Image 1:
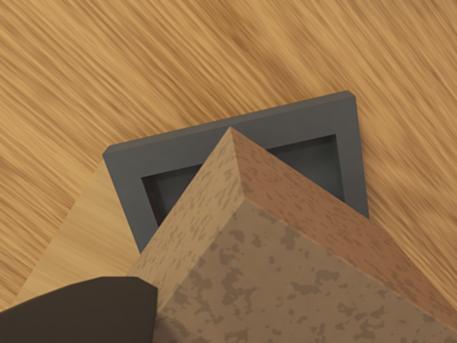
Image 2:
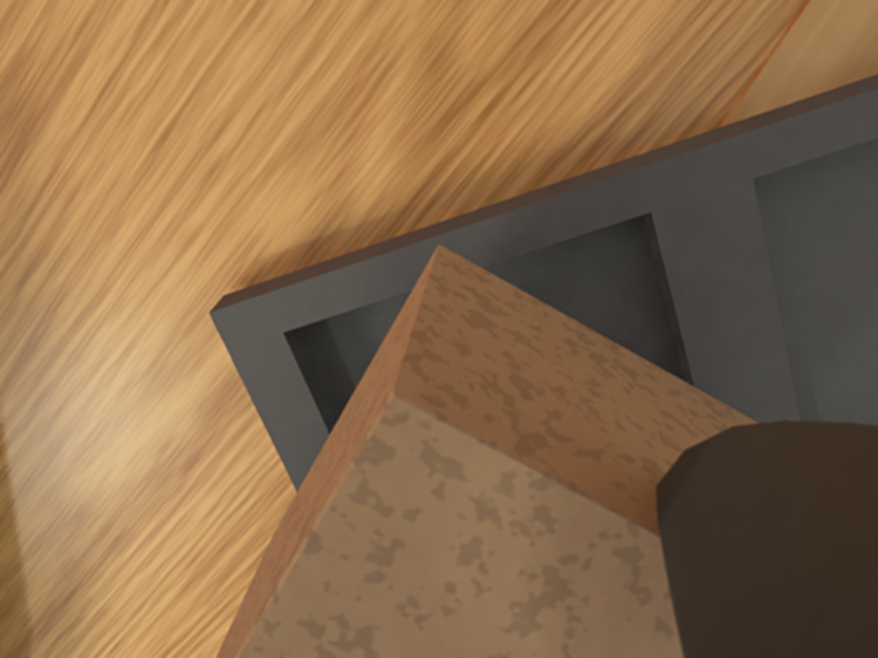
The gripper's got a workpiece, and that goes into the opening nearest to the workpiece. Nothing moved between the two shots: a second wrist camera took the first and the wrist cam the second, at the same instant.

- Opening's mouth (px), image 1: (256, 239)
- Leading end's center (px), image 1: (253, 254)
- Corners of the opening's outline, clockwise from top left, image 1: (140, 177), (335, 133), (357, 293), (192, 325)
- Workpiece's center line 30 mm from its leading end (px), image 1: (265, 319)
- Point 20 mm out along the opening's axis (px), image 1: (261, 275)
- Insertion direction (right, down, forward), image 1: [-0.01, -0.38, 0.92]
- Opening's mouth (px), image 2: (517, 435)
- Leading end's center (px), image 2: (509, 484)
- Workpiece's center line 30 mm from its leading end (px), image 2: (512, 612)
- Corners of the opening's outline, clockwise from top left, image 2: (282, 332), (651, 212), (729, 527), (411, 612)
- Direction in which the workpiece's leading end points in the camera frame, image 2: [0.08, -0.35, 0.93]
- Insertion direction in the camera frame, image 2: [0.01, -0.37, 0.93]
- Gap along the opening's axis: 12.3 mm
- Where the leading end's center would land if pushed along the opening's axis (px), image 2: (504, 445)
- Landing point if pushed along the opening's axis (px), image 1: (251, 233)
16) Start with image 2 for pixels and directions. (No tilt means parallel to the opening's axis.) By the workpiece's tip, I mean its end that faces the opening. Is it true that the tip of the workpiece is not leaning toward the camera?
Yes
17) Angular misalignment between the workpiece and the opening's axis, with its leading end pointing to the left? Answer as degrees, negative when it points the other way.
-3
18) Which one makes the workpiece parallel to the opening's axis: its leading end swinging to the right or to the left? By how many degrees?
Left, 3°
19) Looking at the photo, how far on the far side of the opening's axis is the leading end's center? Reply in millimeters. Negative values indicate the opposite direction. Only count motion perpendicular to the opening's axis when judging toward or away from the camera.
+1.7
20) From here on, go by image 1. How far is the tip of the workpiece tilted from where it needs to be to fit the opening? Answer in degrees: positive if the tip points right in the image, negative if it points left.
-2°
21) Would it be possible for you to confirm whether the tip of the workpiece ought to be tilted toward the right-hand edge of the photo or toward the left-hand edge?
It ought to be tilted toward the right-hand edge.
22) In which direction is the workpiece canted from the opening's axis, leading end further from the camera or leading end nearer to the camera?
Further
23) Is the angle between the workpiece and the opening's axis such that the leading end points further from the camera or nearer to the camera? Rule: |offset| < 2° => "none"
Further
